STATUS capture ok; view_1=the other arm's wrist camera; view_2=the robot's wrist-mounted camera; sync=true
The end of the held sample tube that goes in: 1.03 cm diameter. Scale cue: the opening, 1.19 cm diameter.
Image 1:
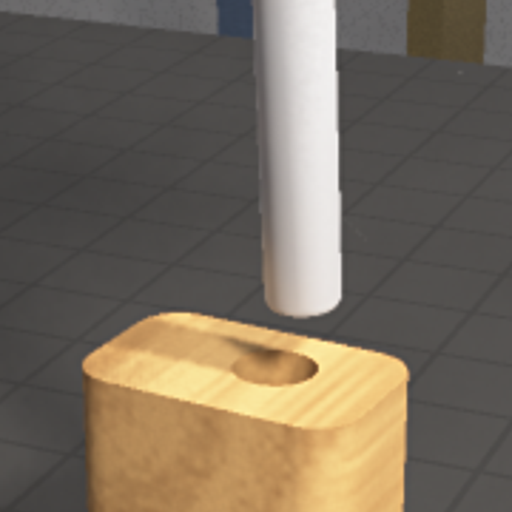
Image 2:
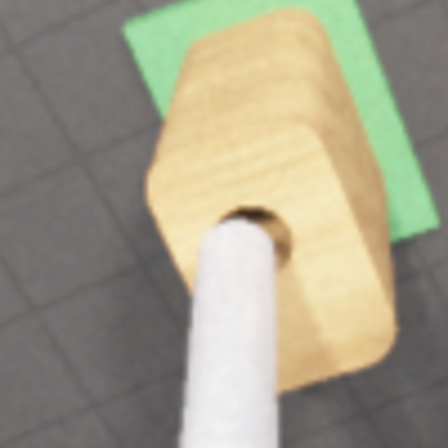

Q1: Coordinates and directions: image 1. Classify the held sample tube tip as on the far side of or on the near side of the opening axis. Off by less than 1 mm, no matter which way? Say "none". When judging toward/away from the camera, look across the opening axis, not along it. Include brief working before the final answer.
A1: Image 1: leading end at [303, 302], opening at [275, 367]
Image 2: leading end at [236, 252], opening at [252, 242]
Let g be the gap along the axis, d the offset away from image 1's camera, and s the offset to the right in image 1
s ≈ 3.7 mm
In image 1 it looks 8.7 mm out along the axis: 0.91 g + 0.41 d = 8.7
In image 2 it looks -2.0 mm across the axis (right is positive): -0.57 d - 0.82 s = -2.0
Solving: g = 10.4 mm, d = -1.8 mm
Answer: near side

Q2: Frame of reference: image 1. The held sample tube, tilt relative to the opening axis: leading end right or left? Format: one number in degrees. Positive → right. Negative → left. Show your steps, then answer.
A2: Leading end at [303, 302]
30 mm back along its center line: [296, 86]
If it were straight, that would be at [305, 84]
The difference has a component of 9.5 px left
At about 7.89 px/mm, that's 9.5 / 7.89 = 1.2 mm
Its back end leans asin(1.2 / 30) = 2° that way, so its leading end points right
Answer: 2
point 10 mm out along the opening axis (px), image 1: [275, 300]
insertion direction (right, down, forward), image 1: [0.01, 0.92, 0.40]
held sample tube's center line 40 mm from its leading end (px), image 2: [230, 420]
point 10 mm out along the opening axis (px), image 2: [248, 276]
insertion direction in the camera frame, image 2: [0.04, -0.41, 0.91]
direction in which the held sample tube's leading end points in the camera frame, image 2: [0.00, -0.42, 0.91]
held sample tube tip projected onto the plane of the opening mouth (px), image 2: [241, 218]
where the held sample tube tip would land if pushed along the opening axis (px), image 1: [302, 373]
